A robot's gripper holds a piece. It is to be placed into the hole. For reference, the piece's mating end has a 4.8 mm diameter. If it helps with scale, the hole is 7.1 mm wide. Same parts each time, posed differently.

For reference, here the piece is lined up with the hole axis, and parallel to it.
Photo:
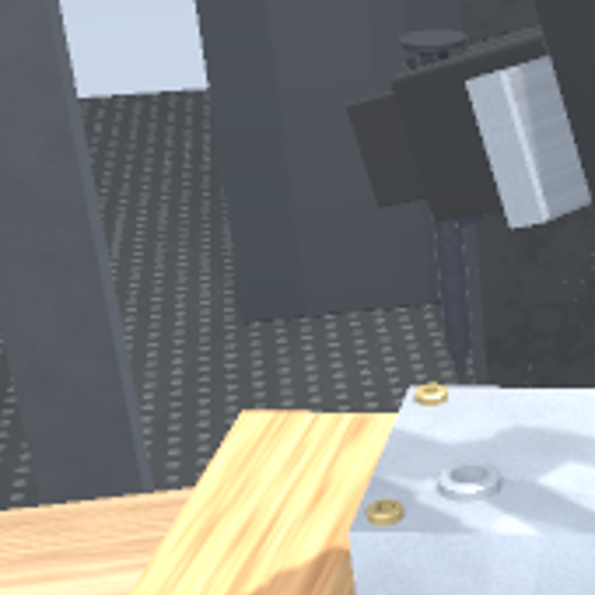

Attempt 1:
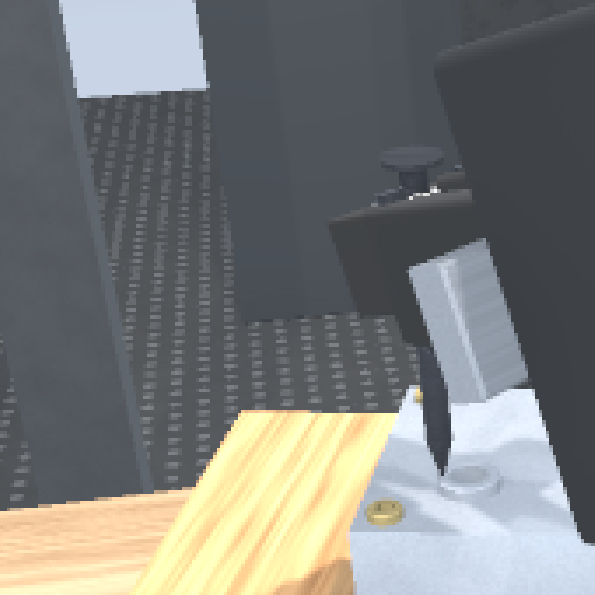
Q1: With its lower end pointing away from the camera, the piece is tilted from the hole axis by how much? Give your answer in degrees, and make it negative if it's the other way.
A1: 0

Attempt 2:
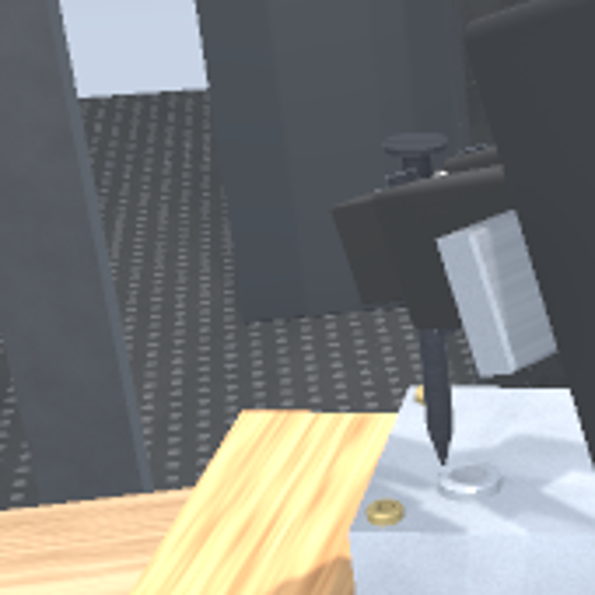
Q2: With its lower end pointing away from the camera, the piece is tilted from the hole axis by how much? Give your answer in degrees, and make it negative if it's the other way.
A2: 0
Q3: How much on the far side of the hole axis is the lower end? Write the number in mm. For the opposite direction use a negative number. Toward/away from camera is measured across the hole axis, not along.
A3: 0.0

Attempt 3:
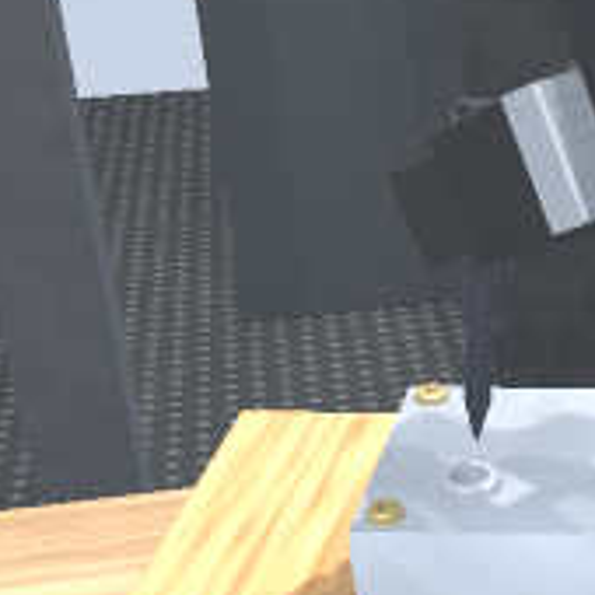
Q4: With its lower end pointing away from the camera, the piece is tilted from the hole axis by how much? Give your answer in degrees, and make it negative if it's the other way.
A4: -6
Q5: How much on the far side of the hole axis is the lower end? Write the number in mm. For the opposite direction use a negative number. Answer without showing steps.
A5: -0.4

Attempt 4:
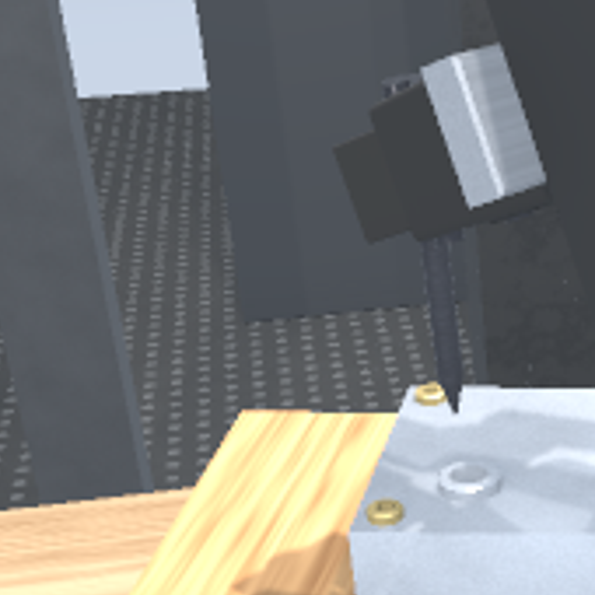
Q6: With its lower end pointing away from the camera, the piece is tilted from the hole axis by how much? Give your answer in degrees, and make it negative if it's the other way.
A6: -4
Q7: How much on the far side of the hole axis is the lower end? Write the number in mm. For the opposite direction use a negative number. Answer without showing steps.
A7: 4.1

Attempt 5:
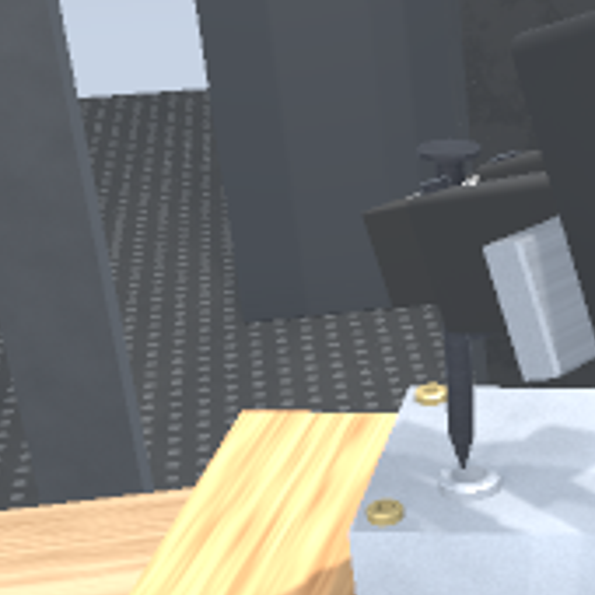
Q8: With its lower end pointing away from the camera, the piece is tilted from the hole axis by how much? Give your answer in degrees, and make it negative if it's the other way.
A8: -1
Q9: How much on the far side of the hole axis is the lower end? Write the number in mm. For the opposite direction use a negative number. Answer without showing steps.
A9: 2.1
